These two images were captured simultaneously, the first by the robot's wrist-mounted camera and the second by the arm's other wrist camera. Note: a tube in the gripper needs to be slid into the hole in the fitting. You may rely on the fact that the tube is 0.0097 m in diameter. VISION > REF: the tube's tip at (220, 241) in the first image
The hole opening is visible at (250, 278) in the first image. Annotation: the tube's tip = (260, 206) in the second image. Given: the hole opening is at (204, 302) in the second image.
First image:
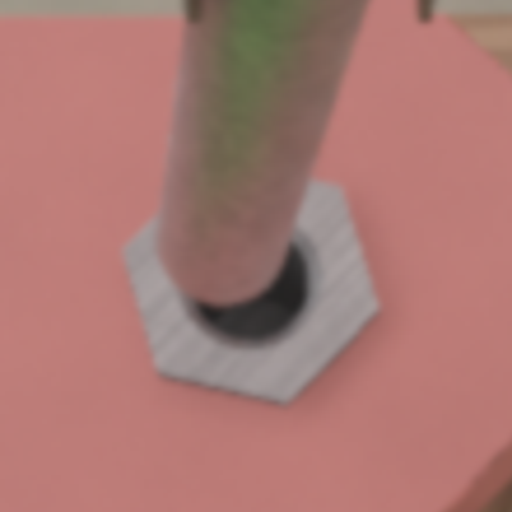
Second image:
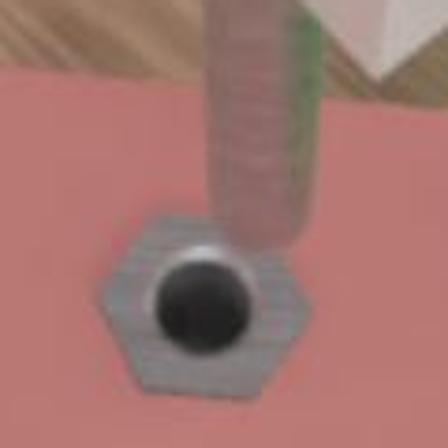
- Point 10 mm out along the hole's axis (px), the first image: (246, 244)
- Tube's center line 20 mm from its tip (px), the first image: (242, 149)
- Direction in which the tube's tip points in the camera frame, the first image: [-0.12, 0.16, 0.98]
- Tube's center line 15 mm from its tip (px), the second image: (262, 120)
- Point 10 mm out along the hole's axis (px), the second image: (210, 266)
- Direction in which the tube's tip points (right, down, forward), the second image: [-0.01, 0.41, 0.91]
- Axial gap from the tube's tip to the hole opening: 22 mm
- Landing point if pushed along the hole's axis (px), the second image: (240, 293)
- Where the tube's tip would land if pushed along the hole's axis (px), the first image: (232, 319)
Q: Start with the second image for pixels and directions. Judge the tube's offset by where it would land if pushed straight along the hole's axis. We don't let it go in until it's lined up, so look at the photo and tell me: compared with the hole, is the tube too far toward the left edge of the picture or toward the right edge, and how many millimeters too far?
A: Toward the right edge, 3 mm
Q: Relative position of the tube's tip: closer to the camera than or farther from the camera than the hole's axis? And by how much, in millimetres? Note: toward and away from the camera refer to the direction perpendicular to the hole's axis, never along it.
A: 2 mm farther
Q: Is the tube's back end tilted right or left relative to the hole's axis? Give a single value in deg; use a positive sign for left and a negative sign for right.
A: +5
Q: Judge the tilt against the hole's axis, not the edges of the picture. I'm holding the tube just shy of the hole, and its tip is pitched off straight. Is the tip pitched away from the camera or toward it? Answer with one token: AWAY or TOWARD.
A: TOWARD
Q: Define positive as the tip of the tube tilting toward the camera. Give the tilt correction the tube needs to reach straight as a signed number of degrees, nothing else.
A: -4
